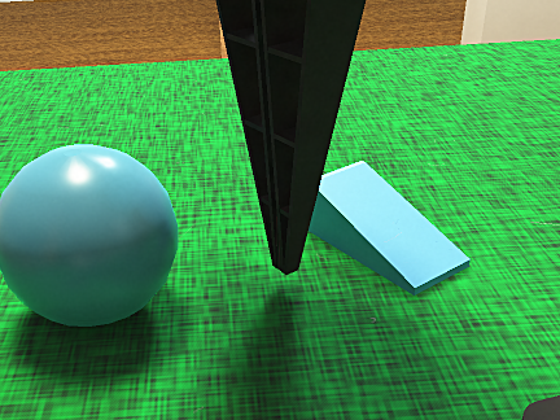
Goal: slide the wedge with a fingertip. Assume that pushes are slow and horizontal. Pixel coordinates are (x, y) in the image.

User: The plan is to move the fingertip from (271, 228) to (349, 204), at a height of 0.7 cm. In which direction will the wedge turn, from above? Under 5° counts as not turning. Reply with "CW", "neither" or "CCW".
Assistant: CW
